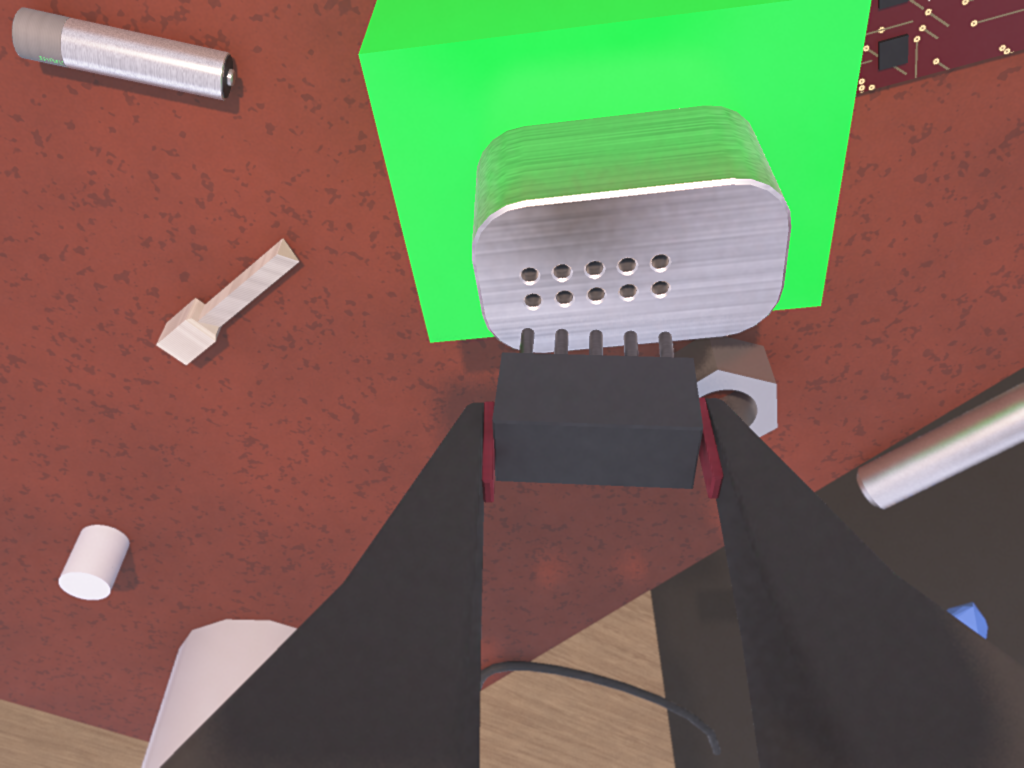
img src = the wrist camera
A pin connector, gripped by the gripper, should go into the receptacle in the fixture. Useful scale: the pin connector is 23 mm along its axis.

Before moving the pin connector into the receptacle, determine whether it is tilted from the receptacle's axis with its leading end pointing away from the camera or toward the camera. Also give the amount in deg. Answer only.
Away, 4 degrees
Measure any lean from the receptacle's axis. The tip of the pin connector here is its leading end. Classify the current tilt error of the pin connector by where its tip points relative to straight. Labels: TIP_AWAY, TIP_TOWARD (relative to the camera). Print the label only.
TIP_AWAY
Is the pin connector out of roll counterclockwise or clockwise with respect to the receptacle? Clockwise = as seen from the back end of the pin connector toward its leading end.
Clockwise
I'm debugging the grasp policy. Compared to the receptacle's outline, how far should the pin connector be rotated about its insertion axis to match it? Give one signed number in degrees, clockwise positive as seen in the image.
-5°
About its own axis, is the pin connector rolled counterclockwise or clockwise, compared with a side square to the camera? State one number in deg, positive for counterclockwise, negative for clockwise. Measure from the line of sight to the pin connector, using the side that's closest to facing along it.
-2
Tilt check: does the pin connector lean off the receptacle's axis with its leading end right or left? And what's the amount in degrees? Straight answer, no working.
Right, 4 degrees
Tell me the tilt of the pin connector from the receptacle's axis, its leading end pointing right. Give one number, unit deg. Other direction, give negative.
4
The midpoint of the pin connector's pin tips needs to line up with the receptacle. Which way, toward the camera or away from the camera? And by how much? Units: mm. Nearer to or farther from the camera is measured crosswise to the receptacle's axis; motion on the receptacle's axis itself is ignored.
Toward, 4 mm
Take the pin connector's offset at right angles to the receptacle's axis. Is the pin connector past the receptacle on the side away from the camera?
Yes
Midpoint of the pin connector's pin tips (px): (595, 348)
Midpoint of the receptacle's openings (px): (595, 282)
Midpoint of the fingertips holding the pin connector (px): (593, 409)
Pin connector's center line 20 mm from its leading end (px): (595, 440)
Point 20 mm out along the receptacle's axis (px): (605, 367)
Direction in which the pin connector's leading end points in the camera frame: [0.08, -0.64, 0.76]
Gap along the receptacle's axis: 11 mm
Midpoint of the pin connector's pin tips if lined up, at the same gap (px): (601, 328)
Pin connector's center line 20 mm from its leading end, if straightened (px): (606, 446)
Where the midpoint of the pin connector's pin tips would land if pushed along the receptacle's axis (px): (590, 302)
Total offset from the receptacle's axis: 4 mm
